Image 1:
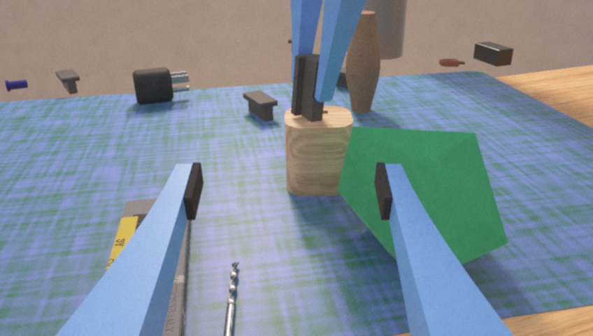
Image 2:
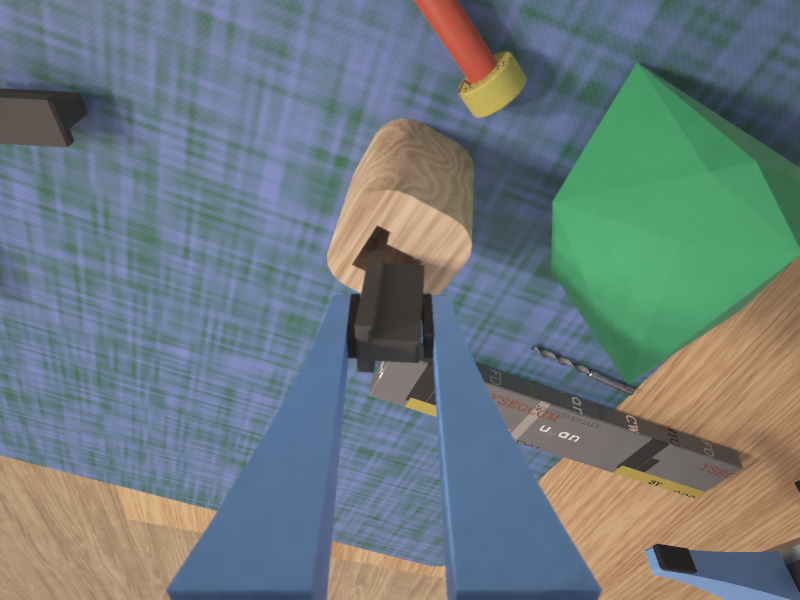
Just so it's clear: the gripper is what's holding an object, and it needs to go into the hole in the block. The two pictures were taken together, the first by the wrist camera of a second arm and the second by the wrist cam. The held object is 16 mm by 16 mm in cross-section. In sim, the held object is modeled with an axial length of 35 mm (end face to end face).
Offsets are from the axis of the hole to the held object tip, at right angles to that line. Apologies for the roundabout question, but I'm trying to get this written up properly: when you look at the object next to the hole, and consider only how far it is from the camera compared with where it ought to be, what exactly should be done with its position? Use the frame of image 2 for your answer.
Move it closer to the camera
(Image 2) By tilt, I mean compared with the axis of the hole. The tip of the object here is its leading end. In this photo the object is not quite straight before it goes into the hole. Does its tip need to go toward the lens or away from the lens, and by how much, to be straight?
Toward the lens, 5°
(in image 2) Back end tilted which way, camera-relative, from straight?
Toward the camera.
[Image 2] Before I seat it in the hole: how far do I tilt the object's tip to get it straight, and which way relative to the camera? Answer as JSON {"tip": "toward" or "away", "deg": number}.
{"tip": "toward", "deg": 5}
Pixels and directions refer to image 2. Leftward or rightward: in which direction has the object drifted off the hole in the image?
Rightward
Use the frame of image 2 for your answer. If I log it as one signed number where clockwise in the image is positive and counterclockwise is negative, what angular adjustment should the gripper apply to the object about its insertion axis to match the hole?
29°
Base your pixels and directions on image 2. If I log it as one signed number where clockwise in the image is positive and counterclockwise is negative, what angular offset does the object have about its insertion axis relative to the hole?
-29°
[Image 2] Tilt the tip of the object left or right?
Right
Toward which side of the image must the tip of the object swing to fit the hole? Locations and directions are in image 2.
Right
